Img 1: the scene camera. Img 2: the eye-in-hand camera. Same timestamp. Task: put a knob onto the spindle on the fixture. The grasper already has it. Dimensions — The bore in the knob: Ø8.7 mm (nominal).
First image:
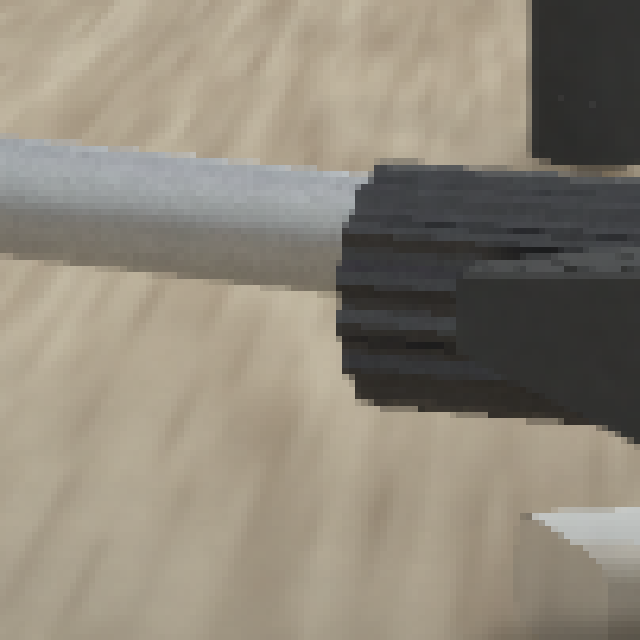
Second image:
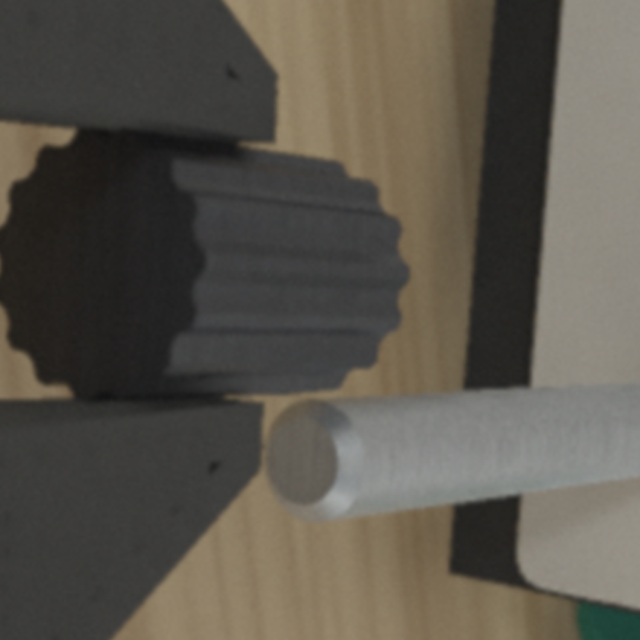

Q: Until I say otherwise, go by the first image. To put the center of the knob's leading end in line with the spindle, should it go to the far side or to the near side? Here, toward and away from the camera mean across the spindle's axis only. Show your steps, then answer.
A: The first image: leading end at (380,283), spindle at (438,244)
The second image: leading end at (305,275), spindle at (302,461)
Let g be the gap along the axis, d the offset away from the first image's camera, and s the offset downward in the first image
s ≈ 3.0 mm
In the first image it looks -3.5 mm out along the axis: 0.94 g + 0.34 d = -3.5
In the second image it looks -12.3 mm across the axis (down is positive): 0.91 d - 0.41 s = -12.3
Solving: g = 0.7 mm, d = -12.2 mm
=> Far side

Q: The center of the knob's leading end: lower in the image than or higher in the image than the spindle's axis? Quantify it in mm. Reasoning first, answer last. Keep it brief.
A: Leading end at (380,283), spindle at (438,244)
Gap along the axis ≈ 0.7 mm
Pushed straight on, it lands at (371,282)
Its miss has a component of 45.0 px toward the bottom of the picture
Scale that way ≈ 15.11 px/mm
Offset = 45.0 / 15.11 = 3.0 mm
=> Lower, 3.0 mm
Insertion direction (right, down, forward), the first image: [-0.95, -0.14, 0.29]
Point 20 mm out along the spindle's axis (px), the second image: (107,480)
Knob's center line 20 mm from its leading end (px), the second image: (119,264)
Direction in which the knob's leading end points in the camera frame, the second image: [0.60, 0.02, 0.80]
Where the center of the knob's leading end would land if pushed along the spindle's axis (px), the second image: (311,275)

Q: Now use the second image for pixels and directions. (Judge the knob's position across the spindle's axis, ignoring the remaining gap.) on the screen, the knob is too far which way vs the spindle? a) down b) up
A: b

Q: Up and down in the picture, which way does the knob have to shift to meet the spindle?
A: Down
